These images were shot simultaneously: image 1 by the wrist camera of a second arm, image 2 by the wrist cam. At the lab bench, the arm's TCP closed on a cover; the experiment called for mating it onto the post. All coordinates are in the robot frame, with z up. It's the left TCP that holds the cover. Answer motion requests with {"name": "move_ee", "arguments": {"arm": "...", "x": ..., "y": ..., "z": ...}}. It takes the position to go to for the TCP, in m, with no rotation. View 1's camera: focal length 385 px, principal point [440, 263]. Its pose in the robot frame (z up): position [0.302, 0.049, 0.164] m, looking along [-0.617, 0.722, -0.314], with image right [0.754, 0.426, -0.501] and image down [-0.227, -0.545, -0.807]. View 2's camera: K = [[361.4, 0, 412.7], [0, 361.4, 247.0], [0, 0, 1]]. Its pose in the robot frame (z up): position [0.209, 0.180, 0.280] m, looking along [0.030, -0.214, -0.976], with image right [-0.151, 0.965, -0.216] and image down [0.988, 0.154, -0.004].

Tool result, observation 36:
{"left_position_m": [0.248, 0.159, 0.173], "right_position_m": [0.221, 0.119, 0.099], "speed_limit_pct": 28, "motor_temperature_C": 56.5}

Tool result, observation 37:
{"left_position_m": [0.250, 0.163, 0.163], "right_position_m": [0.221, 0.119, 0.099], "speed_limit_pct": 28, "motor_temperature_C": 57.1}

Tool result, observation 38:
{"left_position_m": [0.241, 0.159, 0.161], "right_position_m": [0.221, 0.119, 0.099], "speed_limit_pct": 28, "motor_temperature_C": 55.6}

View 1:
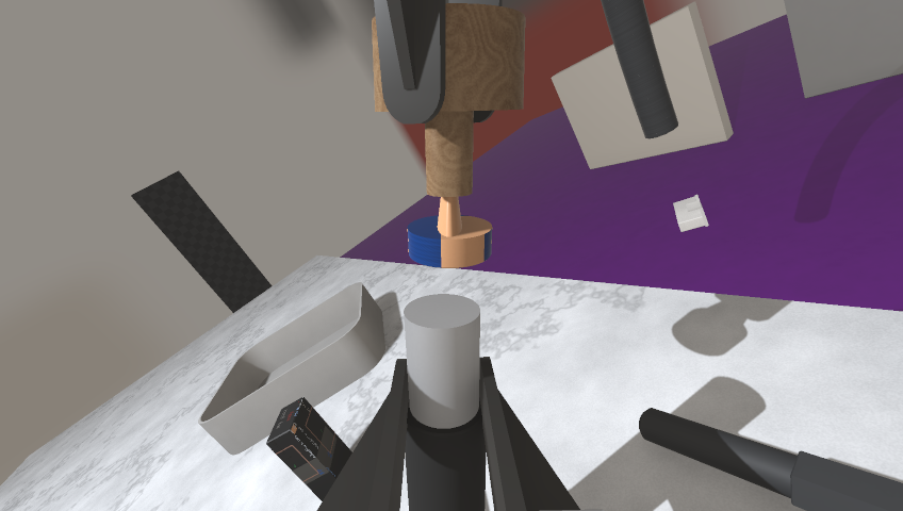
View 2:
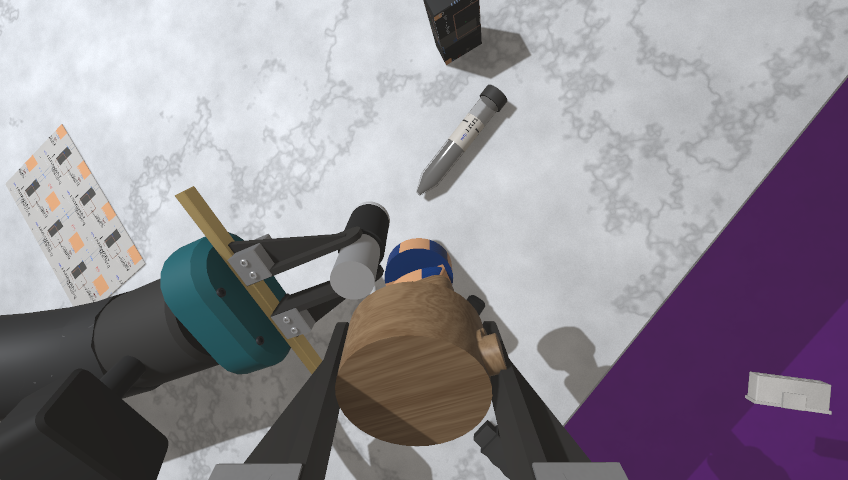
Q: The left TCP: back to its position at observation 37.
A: {"name": "move_ee", "arguments": {"arm": "left", "x": 0.250, "y": 0.163, "z": 0.163}}

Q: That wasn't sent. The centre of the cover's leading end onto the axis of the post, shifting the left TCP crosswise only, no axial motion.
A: {"name": "move_ee", "arguments": {"arm": "left", "x": 0.255, "y": 0.129, "z": 0.163}}
